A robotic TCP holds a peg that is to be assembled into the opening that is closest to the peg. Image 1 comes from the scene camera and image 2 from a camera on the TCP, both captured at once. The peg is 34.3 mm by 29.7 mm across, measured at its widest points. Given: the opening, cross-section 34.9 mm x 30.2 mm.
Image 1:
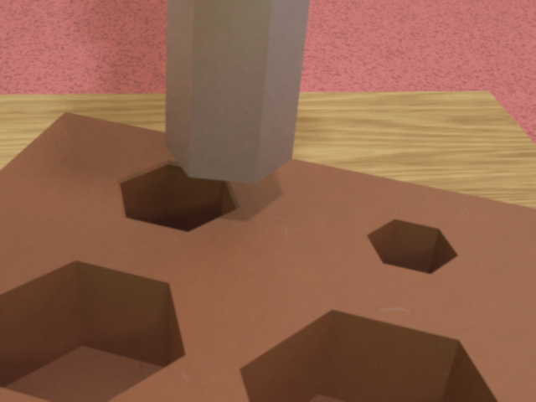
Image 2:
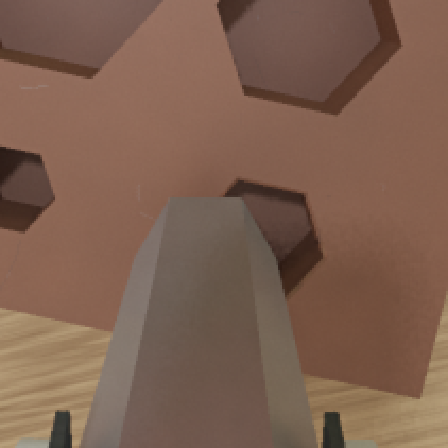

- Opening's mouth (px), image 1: [177, 193]
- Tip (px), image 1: [228, 151]
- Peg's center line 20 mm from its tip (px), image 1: [232, 83]
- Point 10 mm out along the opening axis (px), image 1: [177, 163]
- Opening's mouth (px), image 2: [258, 243]
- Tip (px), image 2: [205, 257]
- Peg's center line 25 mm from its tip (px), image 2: [204, 292]
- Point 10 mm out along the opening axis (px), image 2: [260, 254]
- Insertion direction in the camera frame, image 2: [0.00, -0.07, 1.00]
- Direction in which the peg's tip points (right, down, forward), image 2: [0.01, -0.08, 1.00]
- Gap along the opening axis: 16 mm
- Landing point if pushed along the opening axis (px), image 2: [205, 240]
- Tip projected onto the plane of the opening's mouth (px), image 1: [225, 199]
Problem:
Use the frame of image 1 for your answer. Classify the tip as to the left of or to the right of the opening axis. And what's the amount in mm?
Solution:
14 mm right
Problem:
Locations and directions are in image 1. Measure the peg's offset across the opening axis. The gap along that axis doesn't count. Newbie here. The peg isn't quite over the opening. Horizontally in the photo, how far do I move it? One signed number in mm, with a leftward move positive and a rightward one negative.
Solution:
+14 mm
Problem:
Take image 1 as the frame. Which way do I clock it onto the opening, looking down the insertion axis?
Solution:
Clockwise
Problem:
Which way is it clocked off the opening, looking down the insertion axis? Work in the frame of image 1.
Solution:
Counterclockwise
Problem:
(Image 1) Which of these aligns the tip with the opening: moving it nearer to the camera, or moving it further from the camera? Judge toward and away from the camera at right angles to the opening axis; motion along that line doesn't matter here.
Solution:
Further
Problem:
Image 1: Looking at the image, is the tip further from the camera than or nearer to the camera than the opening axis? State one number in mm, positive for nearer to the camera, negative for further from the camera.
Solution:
2
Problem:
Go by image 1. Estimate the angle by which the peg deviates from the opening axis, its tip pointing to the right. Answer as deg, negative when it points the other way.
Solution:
0
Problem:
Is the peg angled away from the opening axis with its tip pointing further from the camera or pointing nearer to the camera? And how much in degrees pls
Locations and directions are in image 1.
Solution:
0°
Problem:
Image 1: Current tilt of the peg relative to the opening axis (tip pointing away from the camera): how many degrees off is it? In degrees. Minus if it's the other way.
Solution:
0
